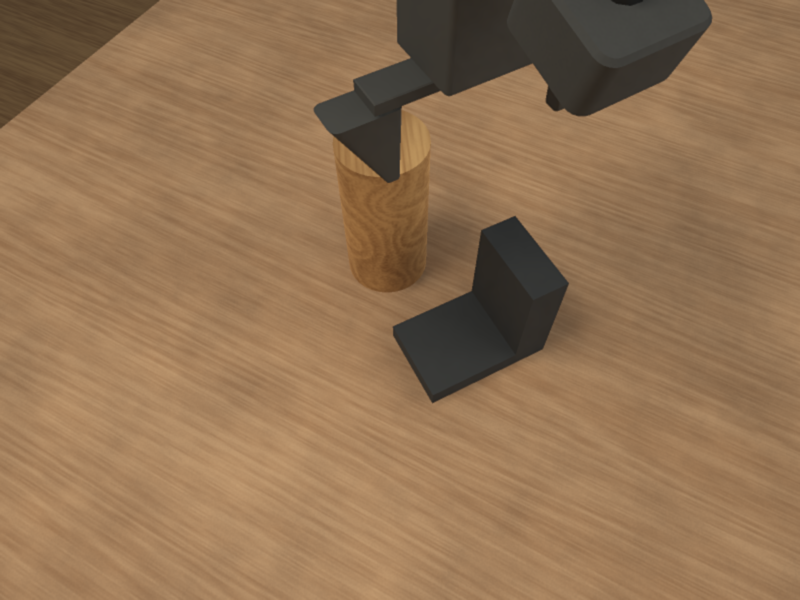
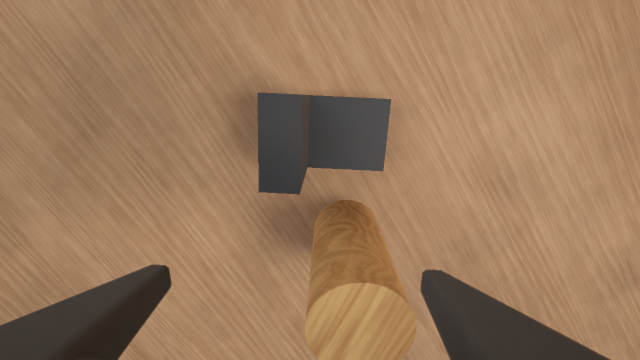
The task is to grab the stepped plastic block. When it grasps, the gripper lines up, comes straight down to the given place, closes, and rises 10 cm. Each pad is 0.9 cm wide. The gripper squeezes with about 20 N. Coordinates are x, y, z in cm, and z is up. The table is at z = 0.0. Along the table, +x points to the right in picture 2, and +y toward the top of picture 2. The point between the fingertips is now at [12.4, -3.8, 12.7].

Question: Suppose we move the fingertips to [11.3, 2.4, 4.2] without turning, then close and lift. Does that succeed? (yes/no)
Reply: yes

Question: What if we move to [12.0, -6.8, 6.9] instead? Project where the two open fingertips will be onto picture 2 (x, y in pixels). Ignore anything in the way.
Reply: [225, 261] and [375, 264]

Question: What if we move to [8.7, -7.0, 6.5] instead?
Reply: [169, 259] and [314, 262]

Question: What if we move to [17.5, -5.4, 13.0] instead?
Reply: [323, 326] and [574, 332]

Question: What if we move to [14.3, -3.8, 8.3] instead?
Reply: [256, 221] and [431, 224]
